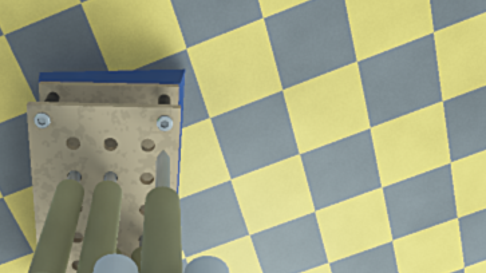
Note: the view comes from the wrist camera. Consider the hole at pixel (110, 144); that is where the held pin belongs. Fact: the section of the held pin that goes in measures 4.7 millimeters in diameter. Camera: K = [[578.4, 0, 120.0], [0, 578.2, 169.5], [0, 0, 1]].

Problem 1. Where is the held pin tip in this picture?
(163, 150)
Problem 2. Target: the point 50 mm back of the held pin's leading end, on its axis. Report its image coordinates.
(162, 229)
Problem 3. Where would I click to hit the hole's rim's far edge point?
(110, 151)
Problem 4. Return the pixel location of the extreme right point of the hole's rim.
(117, 145)
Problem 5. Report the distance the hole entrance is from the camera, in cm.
21.1 cm
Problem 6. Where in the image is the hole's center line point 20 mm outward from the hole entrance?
(105, 168)
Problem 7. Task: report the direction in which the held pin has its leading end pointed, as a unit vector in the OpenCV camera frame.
[0.07, -0.46, 0.89]
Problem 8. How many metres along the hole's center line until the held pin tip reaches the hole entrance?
0.0077 m
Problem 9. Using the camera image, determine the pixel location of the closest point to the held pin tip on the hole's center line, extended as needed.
(108, 153)
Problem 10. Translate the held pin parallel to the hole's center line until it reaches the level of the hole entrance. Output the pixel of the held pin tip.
(163, 141)
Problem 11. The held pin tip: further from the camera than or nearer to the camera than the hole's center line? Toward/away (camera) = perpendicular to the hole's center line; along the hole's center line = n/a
nearer
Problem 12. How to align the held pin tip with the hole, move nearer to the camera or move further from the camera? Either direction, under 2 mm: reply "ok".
further
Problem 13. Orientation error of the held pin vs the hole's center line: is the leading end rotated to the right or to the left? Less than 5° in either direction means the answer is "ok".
ok
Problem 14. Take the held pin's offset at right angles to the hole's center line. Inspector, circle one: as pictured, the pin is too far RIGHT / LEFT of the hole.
Right
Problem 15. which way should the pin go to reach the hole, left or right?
left
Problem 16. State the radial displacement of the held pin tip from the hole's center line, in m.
0.0192 m
